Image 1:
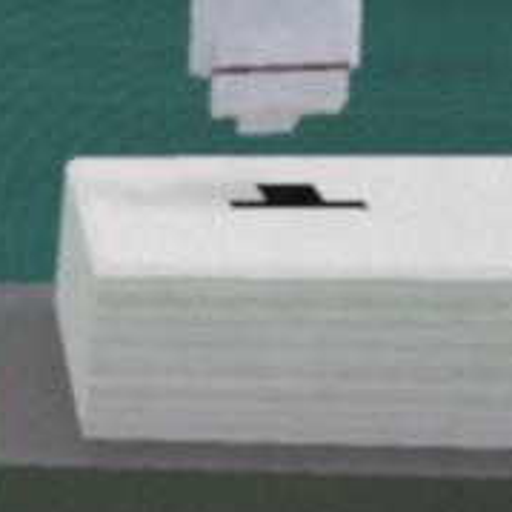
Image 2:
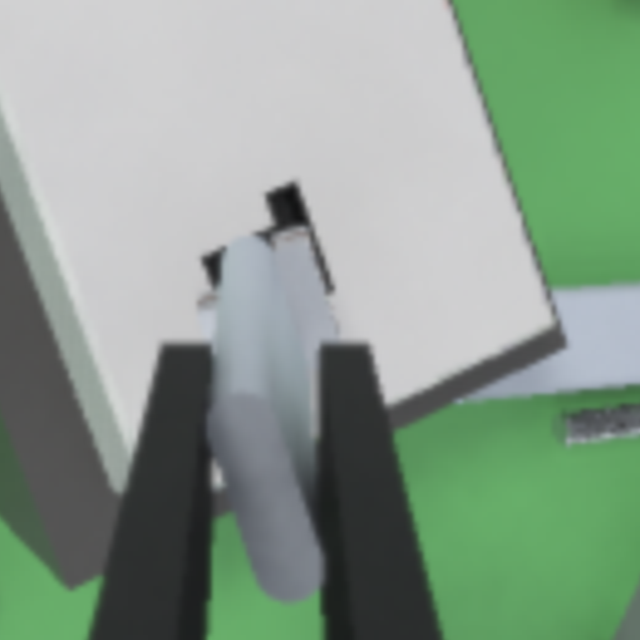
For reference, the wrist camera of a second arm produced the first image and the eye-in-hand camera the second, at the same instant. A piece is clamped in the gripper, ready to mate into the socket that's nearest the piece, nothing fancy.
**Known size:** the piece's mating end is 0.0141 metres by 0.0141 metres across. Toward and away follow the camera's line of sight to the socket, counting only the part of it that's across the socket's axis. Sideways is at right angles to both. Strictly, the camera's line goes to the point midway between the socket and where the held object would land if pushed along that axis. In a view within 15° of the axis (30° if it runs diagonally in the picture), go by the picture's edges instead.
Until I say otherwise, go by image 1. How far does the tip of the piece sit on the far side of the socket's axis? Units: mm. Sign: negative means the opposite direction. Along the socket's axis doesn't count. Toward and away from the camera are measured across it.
4

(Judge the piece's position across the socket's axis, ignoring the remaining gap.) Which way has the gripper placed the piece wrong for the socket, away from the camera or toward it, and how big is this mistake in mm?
Away from the camera, 4 mm.

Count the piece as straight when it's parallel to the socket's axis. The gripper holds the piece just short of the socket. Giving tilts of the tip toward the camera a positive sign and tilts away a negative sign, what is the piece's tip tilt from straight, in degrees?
+22°

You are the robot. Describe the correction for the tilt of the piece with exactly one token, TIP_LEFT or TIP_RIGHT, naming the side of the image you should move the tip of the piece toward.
TIP_LEFT

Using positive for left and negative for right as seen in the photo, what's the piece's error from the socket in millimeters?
+3 mm

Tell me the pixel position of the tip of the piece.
(271, 120)

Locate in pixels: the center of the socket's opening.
(291, 195)

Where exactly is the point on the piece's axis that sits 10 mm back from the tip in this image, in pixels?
(274, 34)

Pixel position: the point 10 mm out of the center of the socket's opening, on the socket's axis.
(302, 108)

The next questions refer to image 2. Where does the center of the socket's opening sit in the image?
(263, 258)

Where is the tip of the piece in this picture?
(265, 298)

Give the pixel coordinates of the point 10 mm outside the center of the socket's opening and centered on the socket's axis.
(294, 266)

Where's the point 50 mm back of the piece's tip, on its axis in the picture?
(265, 451)

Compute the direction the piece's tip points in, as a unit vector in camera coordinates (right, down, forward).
[0.00, -0.15, 0.99]

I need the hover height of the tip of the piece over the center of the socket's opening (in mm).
8 mm

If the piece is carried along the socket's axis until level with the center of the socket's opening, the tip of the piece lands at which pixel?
(241, 291)

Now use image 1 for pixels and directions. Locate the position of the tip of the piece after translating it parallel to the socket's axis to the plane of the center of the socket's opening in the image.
(263, 188)

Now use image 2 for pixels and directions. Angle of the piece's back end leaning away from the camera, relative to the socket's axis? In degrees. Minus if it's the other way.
-18

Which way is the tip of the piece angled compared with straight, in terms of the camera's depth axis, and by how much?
Away from the camera, 18°
